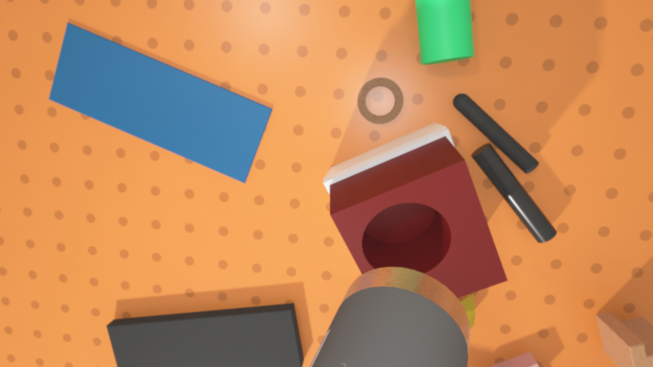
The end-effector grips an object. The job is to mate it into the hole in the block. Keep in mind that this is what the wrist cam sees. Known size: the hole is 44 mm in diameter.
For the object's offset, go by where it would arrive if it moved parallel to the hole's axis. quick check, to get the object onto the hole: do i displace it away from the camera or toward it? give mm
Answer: away from the camera, 13.1 mm
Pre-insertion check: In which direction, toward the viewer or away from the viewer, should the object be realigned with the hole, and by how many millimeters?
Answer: Away from the viewer, 13.1 mm
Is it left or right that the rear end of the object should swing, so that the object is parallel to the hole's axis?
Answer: right
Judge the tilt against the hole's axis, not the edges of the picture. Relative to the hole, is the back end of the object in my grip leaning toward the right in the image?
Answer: No
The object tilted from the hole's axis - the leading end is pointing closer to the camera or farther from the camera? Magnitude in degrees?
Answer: farther, 7°
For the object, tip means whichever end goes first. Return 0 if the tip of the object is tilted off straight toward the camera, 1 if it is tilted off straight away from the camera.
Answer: 1
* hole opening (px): (406, 242)
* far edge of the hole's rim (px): (415, 276)
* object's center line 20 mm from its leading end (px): (392, 360)
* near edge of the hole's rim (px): (396, 204)
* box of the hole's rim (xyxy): [361, 202, 451, 277]
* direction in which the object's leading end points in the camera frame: [0.35, -0.39, 0.85]
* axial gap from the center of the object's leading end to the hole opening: 61.1 mm
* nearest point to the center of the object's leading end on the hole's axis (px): (436, 337)
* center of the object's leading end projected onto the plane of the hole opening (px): (382, 224)
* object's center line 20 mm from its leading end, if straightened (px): (416, 364)
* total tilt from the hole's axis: 21°
